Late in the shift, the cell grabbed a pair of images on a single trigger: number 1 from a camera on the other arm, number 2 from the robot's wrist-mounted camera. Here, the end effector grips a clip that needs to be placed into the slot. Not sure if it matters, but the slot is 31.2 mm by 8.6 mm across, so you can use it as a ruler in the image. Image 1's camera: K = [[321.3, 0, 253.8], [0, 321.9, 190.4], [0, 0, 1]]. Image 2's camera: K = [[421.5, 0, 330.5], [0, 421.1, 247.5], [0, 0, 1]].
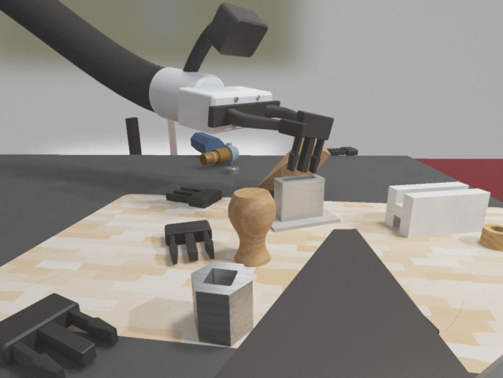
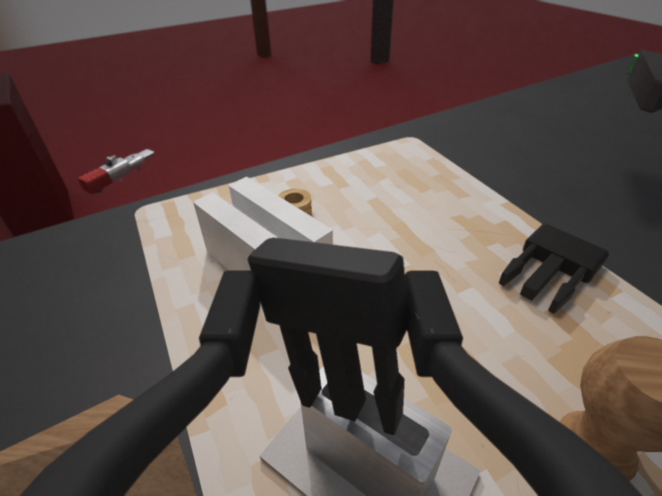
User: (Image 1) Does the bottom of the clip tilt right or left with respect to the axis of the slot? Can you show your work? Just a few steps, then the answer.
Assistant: Bottom at (301, 171)
30 mm back along its center line: (310, 136)
If it were straight, that would be at (302, 136)
The difference has a component of 8.0 px right
At about 1.22 px/mm, that's 8.0 / 1.22 = 6.6 mm
Its top leans asin(6.6 / 30) = 13° that way, so its bottom points left
Answer: left

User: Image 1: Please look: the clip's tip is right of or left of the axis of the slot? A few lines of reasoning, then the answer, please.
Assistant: Bottom at (301, 171), slot at (299, 178)
Gap along the axis ≈ 4.6 mm
Pushed straight in, it lands at (301, 176)
Its miss has a component of 1.7 px right
Scale that way ≈ 1.18 px/mm
Offset = 1.7 / 1.18 = 1.4 mm
Answer: right

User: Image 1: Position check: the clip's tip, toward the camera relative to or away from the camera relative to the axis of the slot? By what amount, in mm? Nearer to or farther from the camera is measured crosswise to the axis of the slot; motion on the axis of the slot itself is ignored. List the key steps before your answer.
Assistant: Image 1: bottom at (301, 171), slot at (299, 178)
Image 2: bottom at (350, 408), slot at (372, 411)
Let g be the gap along the axis, d the offset away from image 1's camera, and s the offset to the right in image 1
s ≈ 1.5 mm
In image 1 it looks 6.1 mm out along the axis: 0.97 g + 0.25 d = 6.1
In image 2 it looks -5.9 mm across the axis (right is positive): -0.81 d - 0.59 s = -5.9
Solving: g = 4.7 mm, d = 6.2 mm
Answer: away, 6.2 mm

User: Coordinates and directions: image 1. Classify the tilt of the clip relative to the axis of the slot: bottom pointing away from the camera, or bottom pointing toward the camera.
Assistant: toward

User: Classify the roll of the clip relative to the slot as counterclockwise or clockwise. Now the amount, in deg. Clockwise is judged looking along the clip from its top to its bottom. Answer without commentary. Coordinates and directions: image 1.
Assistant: counterclockwise, 11°

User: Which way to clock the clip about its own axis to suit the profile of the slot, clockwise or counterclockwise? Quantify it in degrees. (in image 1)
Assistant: clockwise, 11°

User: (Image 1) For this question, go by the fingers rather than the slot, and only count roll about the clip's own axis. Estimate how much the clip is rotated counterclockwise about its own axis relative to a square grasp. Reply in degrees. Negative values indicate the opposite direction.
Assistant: -27
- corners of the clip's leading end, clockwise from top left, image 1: (286, 168), (310, 171), (315, 173), (291, 171)
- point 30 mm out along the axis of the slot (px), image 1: (300, 142)
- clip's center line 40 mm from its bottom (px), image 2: (327, 288)
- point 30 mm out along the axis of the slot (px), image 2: (379, 346)
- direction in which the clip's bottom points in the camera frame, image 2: [0.15, 0.85, 0.50]
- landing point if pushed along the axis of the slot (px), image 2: (350, 416)
